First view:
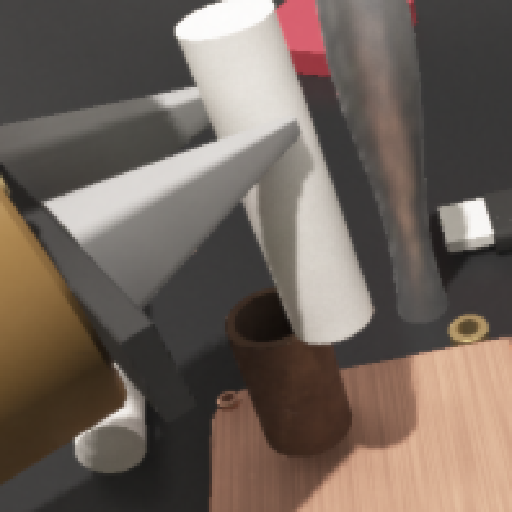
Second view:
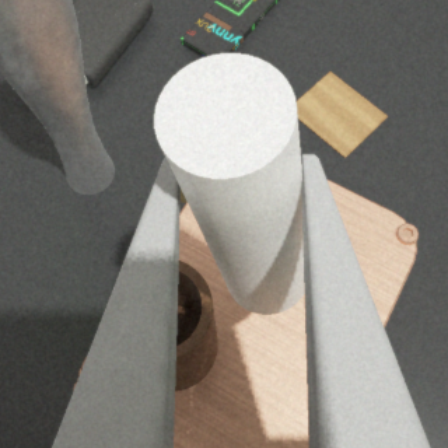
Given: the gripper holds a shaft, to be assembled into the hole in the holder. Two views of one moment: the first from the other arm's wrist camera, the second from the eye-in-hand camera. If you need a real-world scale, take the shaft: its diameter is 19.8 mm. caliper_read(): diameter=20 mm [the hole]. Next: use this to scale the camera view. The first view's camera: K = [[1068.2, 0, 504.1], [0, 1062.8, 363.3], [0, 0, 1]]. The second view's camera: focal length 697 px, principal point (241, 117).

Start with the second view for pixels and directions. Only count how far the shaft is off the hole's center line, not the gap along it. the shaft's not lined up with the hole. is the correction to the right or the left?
to the left
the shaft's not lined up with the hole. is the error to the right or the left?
to the right
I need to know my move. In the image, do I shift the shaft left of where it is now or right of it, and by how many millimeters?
Left of it, 26 mm
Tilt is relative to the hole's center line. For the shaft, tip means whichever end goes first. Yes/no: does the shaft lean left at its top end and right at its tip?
yes
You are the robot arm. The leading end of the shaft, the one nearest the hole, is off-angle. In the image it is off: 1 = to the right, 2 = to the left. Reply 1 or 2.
1
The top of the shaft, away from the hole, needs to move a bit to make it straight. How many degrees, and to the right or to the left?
6° to the right
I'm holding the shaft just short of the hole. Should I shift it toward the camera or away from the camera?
I should shift it toward the camera.
